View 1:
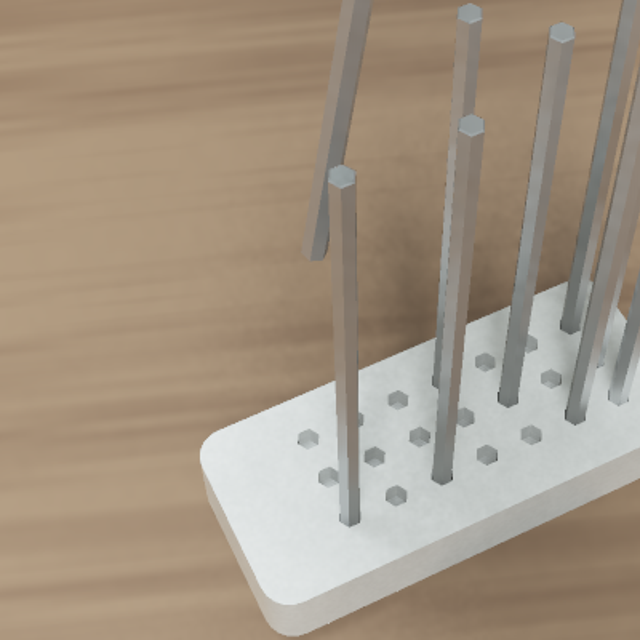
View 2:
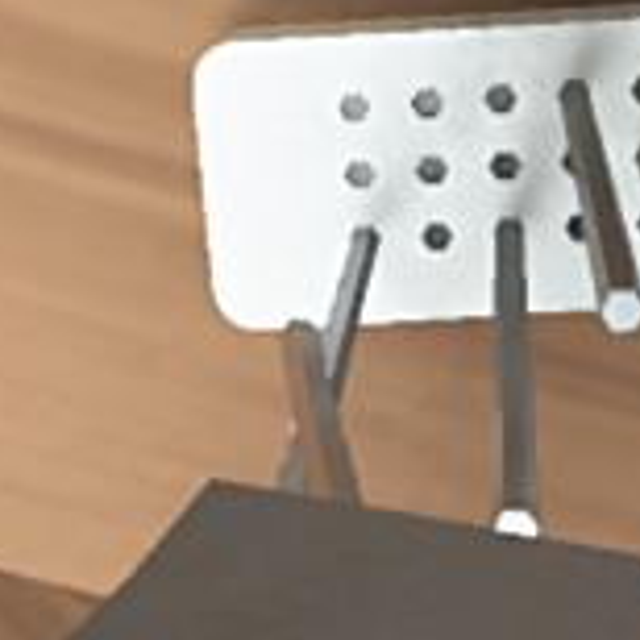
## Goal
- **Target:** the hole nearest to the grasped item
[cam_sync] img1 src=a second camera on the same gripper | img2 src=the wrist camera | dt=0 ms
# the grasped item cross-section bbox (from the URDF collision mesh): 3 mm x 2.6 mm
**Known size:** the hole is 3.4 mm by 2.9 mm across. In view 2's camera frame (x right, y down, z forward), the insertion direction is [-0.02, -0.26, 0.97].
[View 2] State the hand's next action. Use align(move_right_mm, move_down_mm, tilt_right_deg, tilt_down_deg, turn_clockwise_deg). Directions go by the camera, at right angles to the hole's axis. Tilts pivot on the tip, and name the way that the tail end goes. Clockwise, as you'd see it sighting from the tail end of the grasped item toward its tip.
align(0.5, 0.1, -9, 1, -15)
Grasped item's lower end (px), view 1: [314, 252]
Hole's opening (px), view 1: [328, 477]
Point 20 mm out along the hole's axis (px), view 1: [325, 406]
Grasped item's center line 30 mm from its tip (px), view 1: [348, 54]
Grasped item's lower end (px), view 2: [298, 335]
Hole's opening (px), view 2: [359, 174]
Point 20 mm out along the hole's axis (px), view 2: [343, 222]
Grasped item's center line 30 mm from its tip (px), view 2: [331, 477]
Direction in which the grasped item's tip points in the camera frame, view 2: [-0.18, -0.24, 0.96]
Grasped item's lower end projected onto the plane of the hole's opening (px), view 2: [354, 174]
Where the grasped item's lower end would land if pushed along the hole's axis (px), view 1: [325, 477]
